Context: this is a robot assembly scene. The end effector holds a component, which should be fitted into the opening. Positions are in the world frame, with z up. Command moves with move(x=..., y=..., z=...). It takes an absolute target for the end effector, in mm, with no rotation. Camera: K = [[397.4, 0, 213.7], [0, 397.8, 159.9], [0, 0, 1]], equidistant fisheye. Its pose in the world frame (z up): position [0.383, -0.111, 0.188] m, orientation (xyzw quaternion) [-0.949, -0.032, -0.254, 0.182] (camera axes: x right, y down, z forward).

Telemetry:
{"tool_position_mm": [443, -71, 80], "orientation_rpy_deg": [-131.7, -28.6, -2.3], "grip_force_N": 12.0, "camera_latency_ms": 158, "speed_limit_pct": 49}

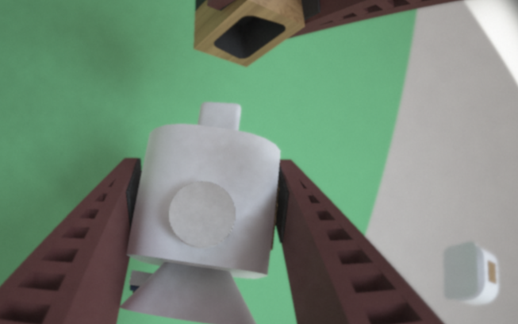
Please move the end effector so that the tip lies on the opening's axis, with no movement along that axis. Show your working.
Now at [443, -71, 80]
Move by [1, -1, 17]
x: 443 + 1 = 444
y: -71 - 1 = -72
z: 80 + 17 = 97
Answer: move(x=444, y=-72, z=97)
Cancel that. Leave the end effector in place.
move(x=443, y=-71, z=80)
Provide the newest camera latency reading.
158 ms
